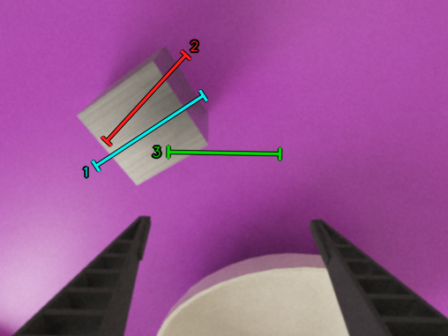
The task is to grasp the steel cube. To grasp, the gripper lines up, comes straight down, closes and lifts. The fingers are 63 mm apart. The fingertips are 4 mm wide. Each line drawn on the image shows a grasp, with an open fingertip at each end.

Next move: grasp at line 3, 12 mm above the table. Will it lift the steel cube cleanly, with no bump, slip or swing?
No.
